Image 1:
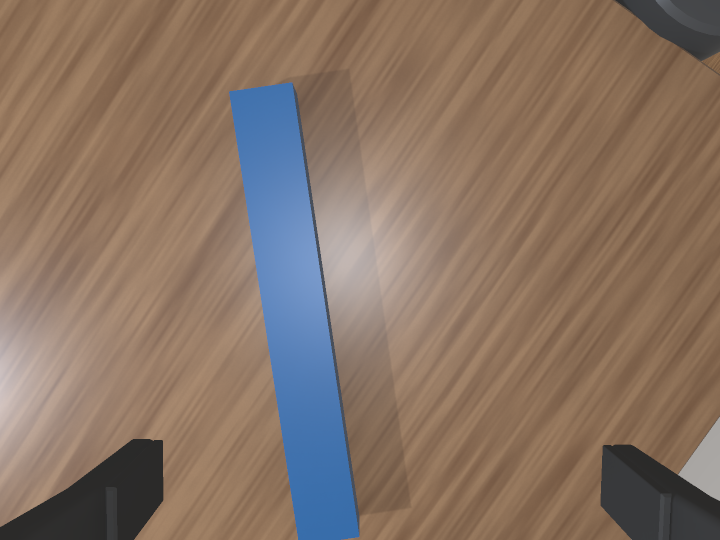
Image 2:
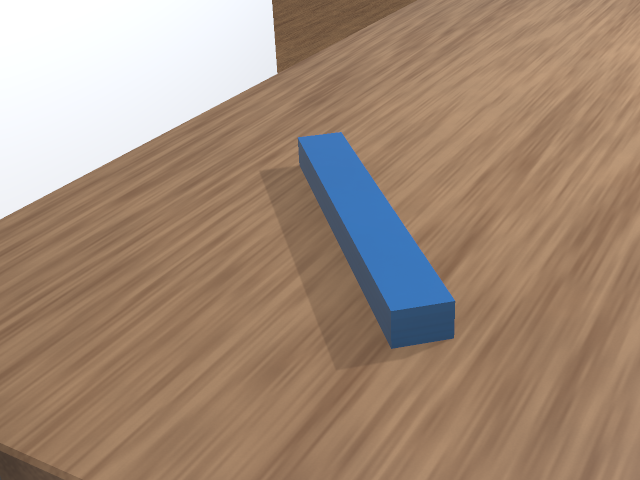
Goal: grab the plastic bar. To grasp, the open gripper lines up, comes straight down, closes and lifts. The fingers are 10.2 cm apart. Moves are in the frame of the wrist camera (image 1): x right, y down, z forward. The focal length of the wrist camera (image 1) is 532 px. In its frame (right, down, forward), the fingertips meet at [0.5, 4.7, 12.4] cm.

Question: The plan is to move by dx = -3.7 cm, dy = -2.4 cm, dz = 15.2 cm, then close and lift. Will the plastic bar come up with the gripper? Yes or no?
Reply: Yes

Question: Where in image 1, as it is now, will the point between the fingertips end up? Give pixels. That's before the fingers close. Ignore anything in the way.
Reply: [298, 314]

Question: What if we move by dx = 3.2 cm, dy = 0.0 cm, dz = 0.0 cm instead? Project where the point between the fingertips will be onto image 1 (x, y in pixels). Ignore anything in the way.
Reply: [518, 474]

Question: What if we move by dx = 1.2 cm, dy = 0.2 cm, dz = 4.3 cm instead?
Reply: [413, 427]

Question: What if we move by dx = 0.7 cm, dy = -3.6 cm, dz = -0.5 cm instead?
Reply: [415, 321]

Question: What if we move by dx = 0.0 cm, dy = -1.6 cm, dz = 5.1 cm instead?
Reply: [376, 365]

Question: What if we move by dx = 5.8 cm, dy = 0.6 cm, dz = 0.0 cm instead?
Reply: [629, 497]

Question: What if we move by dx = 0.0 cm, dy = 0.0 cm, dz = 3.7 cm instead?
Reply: [377, 426]

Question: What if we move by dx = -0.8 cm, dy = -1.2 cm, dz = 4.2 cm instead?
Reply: [352, 381]
